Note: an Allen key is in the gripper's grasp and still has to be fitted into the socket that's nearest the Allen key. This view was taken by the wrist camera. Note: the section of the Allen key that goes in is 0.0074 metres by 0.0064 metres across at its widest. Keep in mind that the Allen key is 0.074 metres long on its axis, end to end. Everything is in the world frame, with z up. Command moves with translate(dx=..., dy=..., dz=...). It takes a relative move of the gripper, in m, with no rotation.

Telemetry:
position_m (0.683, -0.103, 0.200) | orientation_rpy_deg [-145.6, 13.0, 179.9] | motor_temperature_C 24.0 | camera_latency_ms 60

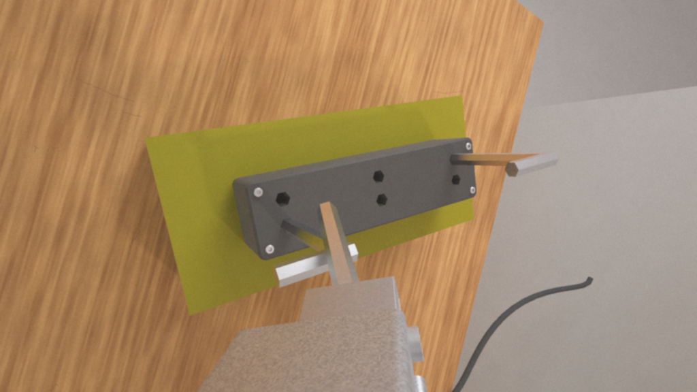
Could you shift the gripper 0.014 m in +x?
translate(dx=0.014, dy=0.000, dz=0.000)
